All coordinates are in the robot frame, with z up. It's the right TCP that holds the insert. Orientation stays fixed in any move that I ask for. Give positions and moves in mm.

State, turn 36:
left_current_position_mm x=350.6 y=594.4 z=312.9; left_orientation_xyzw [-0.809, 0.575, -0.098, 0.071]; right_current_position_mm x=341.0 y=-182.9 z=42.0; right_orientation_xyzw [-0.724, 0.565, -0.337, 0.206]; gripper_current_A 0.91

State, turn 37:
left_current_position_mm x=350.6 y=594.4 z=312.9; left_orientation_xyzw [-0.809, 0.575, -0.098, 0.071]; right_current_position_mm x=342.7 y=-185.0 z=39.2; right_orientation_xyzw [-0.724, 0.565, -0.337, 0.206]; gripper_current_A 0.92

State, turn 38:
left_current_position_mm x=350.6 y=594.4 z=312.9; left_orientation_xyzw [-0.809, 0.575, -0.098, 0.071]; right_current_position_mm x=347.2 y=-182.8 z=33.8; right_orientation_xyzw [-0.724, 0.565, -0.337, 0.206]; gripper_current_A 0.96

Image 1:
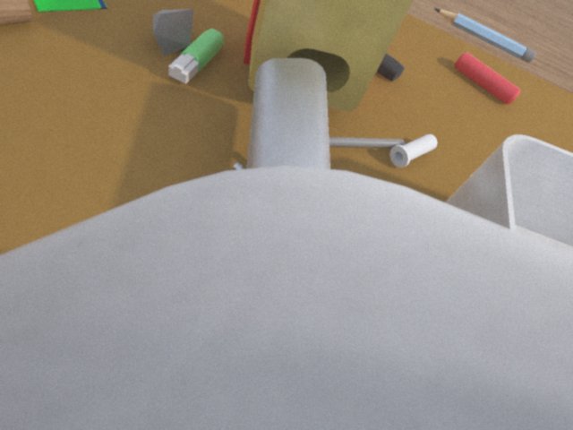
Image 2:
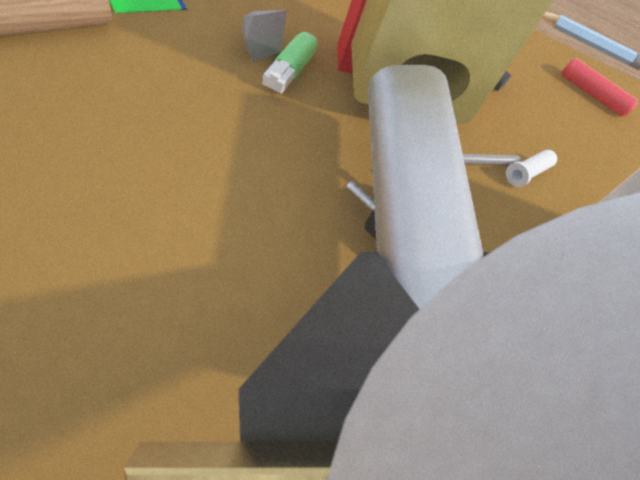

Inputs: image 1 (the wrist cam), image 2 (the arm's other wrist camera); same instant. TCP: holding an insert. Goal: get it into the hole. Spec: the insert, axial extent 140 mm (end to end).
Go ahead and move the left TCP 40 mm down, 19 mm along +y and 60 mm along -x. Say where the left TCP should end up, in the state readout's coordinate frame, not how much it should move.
x=290.6 y=613.4 z=272.9
